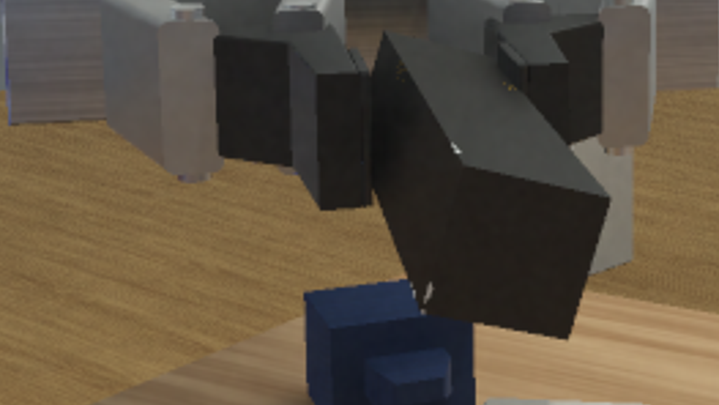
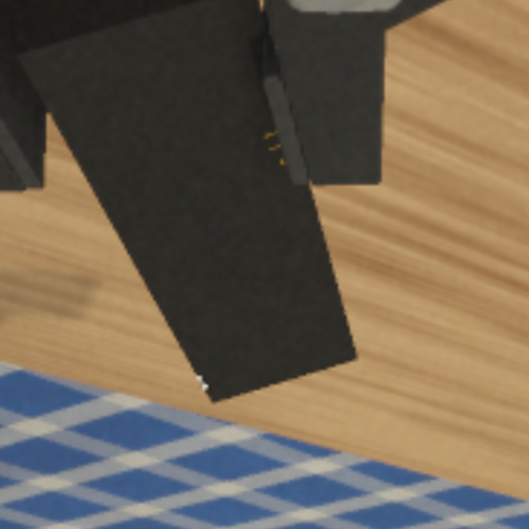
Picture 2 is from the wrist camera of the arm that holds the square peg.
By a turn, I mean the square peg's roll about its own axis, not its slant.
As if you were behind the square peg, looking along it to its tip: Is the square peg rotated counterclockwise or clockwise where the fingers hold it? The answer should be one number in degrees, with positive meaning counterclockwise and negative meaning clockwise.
17
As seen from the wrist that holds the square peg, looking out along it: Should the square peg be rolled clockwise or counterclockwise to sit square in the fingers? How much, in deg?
Clockwise, 17°
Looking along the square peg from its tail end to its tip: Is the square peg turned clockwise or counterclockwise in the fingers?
Counterclockwise
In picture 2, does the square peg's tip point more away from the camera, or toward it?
Away
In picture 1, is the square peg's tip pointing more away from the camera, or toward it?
Toward
